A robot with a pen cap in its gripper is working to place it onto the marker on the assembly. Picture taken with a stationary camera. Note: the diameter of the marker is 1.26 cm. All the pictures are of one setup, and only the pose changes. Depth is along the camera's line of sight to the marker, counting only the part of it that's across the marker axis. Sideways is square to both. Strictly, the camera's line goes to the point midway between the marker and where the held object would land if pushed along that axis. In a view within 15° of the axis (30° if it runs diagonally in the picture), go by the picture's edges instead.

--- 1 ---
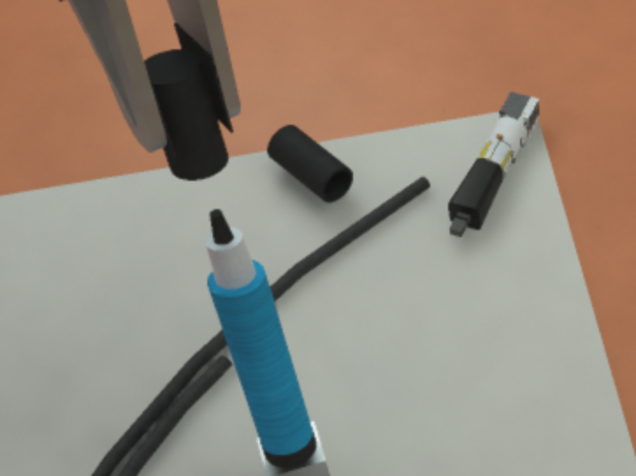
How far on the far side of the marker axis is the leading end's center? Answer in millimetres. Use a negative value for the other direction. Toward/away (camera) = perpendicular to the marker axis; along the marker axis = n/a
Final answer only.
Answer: 0
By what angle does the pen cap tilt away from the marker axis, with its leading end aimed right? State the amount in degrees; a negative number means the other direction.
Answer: 0
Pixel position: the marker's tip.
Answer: x=215, y=212
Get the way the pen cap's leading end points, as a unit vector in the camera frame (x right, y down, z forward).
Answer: [0.03, 0.72, 0.69]

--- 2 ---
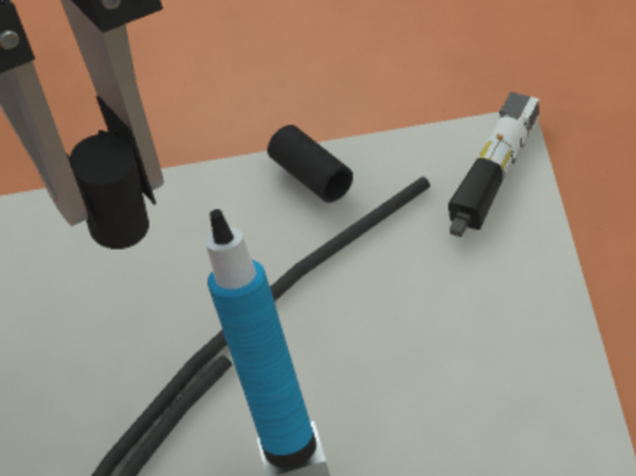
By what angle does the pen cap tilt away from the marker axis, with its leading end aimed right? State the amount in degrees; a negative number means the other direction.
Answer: -4
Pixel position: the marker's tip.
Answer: x=215, y=212
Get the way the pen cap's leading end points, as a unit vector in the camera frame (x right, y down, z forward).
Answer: [-0.18, 0.49, 0.86]

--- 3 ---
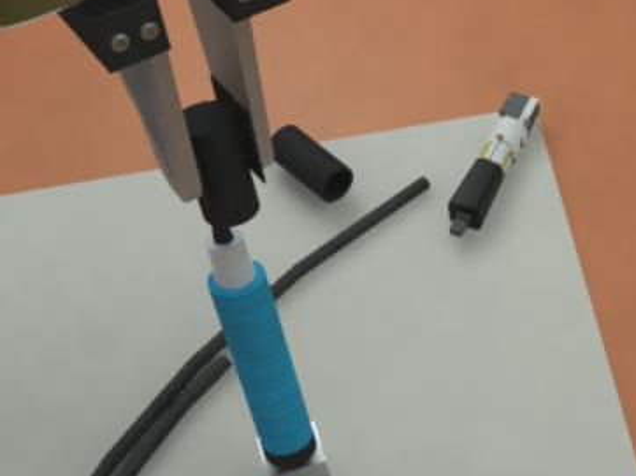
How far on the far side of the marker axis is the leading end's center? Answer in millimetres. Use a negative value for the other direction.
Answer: -2
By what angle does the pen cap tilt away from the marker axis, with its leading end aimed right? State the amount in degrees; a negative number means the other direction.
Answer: 0
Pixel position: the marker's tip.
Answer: x=215, y=212
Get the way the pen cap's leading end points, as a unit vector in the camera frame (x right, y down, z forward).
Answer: [0.03, 0.73, 0.69]

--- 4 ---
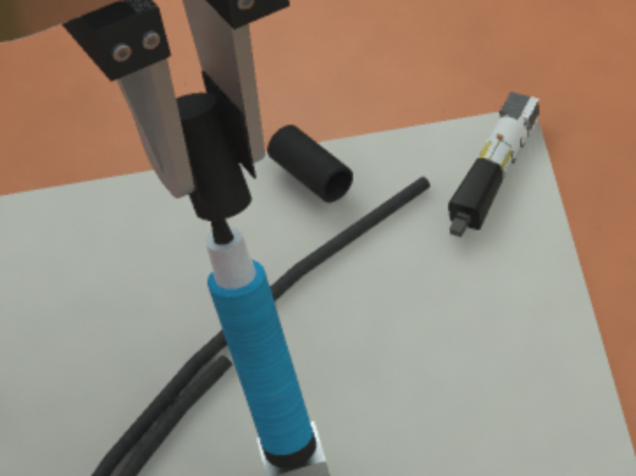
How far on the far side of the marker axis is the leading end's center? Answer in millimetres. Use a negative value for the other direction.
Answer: -2
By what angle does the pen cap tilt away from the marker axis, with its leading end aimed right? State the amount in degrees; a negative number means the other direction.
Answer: 3
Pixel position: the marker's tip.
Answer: x=215, y=212
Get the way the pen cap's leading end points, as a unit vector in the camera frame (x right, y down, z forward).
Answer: [0.14, 0.80, 0.58]

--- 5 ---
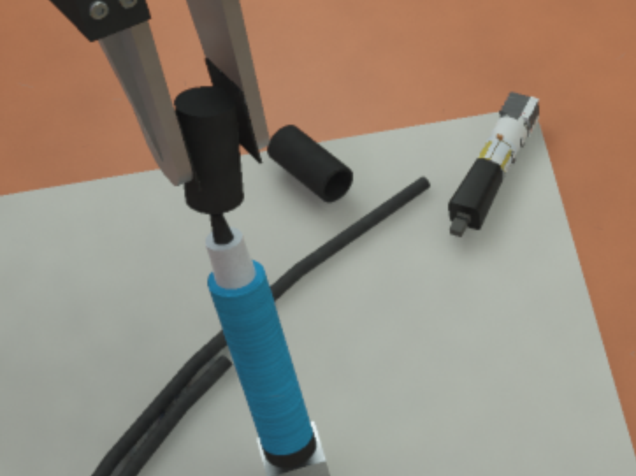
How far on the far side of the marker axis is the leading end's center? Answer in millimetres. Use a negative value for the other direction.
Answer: 1
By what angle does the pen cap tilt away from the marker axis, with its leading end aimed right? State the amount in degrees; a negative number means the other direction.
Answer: -10
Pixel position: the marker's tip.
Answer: x=215, y=212
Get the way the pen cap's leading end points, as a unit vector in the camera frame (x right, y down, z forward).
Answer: [-0.11, 0.78, 0.62]

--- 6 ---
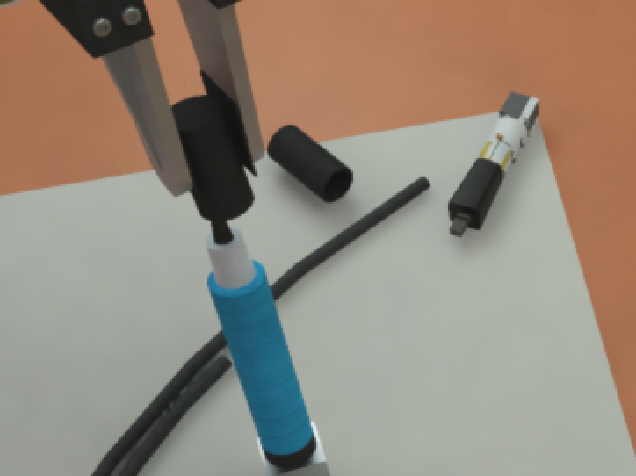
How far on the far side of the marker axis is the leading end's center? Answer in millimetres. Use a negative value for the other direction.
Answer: 1
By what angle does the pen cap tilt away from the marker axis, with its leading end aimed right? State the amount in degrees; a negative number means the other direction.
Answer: 3
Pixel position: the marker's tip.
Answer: x=215, y=212
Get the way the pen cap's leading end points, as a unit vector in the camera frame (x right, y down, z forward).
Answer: [0.09, 0.72, 0.69]

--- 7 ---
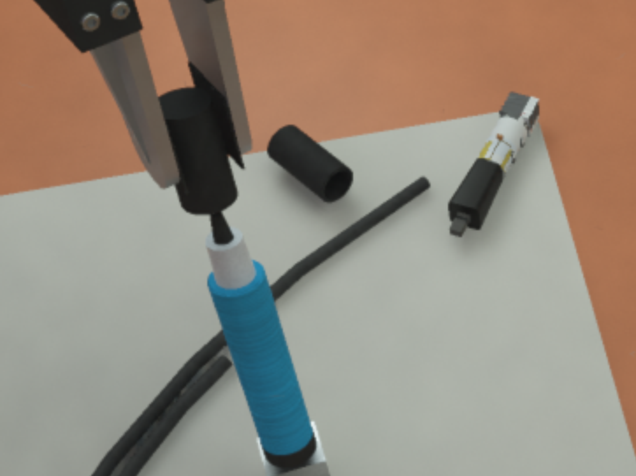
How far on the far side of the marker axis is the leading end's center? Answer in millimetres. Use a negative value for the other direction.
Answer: 2
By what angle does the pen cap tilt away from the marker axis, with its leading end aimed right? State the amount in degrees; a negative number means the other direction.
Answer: -1
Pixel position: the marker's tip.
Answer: x=215, y=212
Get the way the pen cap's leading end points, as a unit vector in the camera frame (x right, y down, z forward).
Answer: [0.03, 0.76, 0.65]

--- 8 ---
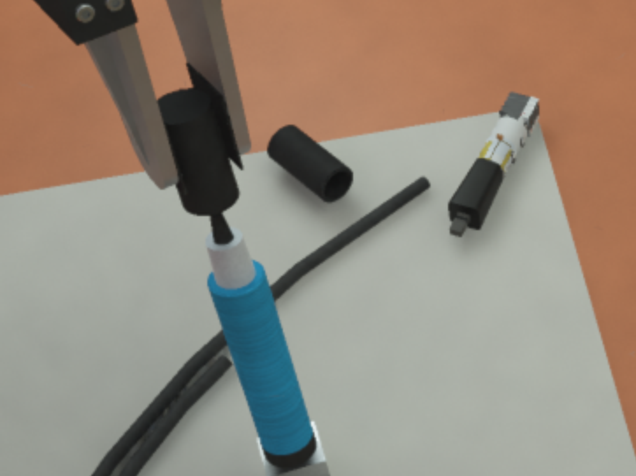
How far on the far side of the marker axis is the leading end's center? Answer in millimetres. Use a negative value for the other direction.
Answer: 0
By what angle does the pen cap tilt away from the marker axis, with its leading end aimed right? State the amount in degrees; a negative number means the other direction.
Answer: 1
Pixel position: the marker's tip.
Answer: x=215, y=212
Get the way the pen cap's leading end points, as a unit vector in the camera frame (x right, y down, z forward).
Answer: [0.04, 0.72, 0.69]
